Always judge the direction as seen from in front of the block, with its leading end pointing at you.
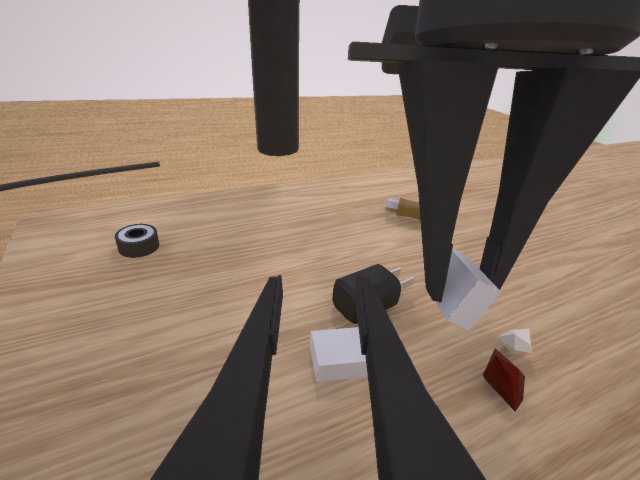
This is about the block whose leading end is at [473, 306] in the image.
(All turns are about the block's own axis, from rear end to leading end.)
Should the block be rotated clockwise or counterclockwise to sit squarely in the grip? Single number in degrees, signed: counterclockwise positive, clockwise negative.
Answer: 26.3
